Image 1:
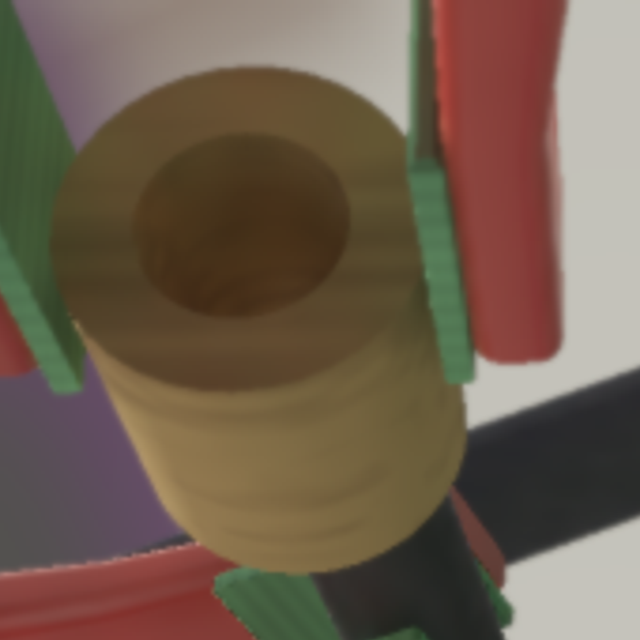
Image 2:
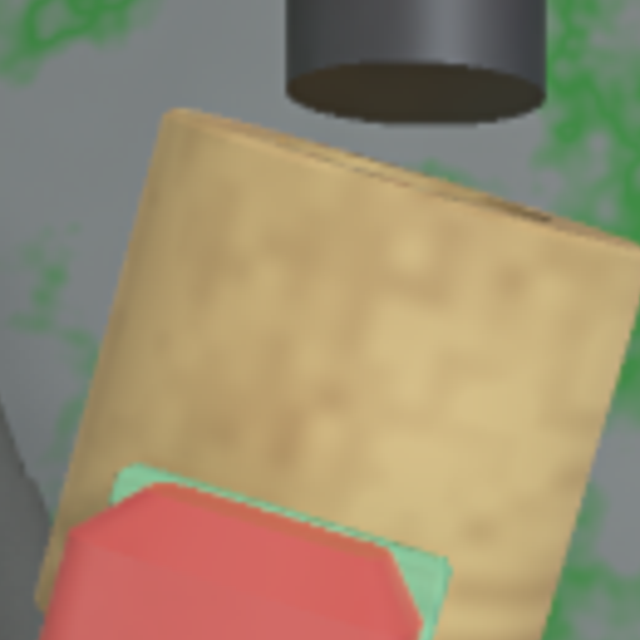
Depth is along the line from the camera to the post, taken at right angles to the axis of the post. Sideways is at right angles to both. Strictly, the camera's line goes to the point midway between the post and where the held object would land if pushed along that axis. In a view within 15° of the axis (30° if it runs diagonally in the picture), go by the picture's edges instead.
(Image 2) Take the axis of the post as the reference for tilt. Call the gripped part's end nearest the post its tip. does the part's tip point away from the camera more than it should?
no
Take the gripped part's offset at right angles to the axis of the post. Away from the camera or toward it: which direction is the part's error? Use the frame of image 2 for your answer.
Toward the camera.
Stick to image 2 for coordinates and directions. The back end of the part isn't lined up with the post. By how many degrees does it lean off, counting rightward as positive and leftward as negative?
-15.6°
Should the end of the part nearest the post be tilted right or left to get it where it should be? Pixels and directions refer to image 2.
left
